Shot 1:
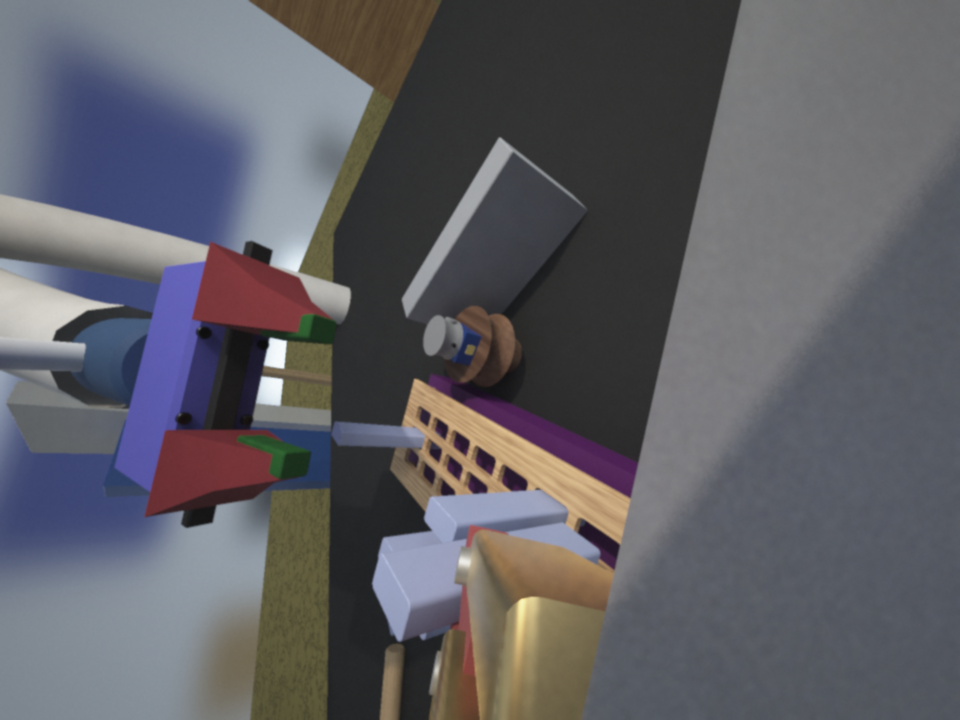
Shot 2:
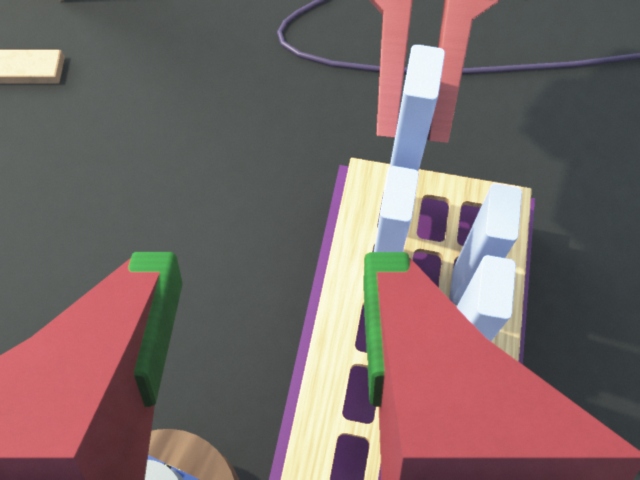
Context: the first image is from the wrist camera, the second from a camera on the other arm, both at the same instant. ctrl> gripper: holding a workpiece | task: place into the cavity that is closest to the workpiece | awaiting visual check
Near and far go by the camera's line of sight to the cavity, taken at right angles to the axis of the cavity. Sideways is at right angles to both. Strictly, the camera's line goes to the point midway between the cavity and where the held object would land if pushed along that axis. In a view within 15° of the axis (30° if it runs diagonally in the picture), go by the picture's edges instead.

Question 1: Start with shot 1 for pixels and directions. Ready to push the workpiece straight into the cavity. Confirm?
Yes. It's lined up and straight, so slide it straight in.
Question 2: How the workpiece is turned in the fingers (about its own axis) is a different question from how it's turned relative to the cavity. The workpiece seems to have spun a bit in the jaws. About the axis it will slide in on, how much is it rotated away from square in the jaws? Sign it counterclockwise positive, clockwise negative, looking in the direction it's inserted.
-4.6°
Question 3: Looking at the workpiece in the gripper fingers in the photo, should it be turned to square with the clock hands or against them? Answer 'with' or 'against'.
against
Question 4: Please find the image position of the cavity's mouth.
(595, 543)
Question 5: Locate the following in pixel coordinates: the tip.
(576, 547)
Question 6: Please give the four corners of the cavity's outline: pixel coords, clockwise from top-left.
(578, 515), (623, 546), (614, 576), (570, 541)
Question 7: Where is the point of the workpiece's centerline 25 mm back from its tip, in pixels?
(523, 560)
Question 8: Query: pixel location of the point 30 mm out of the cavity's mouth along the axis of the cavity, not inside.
(537, 558)
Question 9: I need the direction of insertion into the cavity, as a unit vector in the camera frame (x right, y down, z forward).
[0.77, 0.18, 0.61]
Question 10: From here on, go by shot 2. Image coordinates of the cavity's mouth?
(394, 210)
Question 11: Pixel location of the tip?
(397, 198)
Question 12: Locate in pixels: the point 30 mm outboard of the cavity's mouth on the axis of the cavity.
(403, 166)
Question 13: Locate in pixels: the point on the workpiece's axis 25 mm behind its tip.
(405, 158)
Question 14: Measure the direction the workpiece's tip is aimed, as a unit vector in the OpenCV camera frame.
[-0.01, 0.42, 0.91]
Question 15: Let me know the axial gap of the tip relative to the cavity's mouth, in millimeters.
10
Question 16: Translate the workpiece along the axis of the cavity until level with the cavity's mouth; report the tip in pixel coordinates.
(394, 211)
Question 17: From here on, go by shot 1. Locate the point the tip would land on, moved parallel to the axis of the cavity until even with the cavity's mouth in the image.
(594, 542)
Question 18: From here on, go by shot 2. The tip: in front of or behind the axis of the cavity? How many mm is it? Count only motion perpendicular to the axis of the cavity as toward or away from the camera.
0 mm
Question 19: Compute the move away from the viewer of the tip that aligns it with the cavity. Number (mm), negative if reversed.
0
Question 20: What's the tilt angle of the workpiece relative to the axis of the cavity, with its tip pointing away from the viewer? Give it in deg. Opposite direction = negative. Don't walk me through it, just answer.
0.0
